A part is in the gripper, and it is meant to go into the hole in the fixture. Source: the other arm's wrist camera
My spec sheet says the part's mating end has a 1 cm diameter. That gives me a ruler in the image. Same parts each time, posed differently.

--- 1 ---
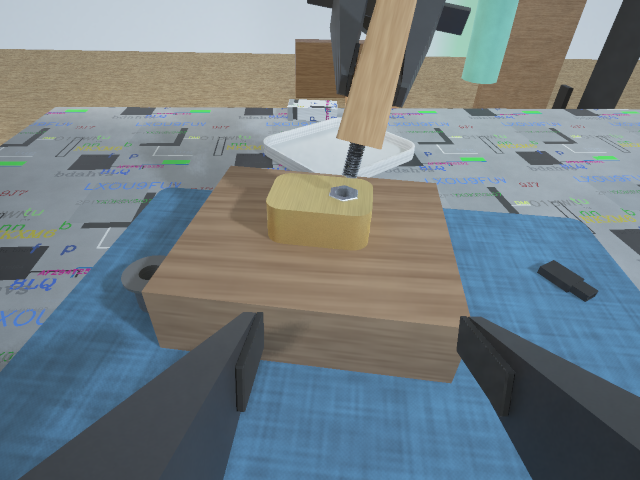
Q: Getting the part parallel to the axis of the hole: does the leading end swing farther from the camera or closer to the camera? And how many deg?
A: Farther, 12 degrees

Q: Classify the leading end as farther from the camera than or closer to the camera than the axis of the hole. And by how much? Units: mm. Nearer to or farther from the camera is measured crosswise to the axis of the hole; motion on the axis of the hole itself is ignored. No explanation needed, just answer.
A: Closer, 2 mm

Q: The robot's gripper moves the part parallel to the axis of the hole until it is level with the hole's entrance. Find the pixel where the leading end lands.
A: [347, 194]

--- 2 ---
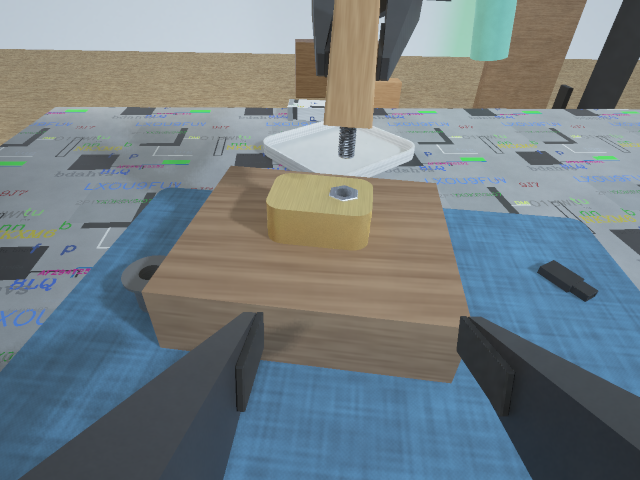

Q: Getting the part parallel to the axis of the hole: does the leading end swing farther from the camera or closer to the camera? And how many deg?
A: 0 degrees

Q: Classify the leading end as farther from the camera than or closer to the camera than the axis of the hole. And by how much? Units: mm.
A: 0 mm

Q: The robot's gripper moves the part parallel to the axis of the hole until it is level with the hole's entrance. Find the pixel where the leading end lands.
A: [343, 192]
